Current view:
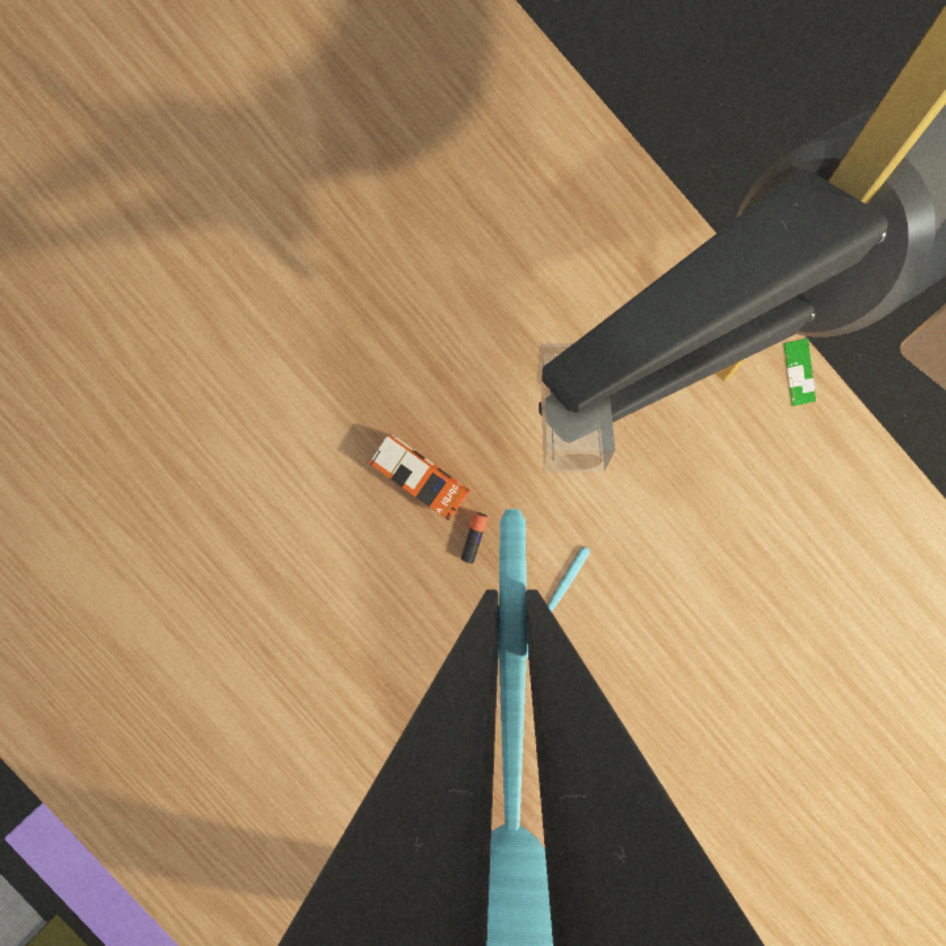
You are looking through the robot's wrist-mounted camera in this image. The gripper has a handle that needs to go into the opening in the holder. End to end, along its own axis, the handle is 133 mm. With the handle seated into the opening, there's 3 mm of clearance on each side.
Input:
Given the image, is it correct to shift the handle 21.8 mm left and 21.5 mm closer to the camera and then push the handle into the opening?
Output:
No. That move goes the wrong way. Shift the handle 21.8 mm right and 21.5 mm closer to the camera. Then guide it straight in.
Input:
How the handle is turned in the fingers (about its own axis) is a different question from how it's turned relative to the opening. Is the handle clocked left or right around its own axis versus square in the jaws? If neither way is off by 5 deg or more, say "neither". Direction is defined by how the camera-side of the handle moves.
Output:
neither
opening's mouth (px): (577, 462)
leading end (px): (512, 510)
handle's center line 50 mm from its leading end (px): (512, 660)
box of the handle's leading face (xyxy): [505, 508, 520, 511]
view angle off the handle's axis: 72 deg
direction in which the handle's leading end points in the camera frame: [0.04, -0.92, 0.38]
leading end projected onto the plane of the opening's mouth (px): (512, 488)
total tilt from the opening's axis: 0 deg
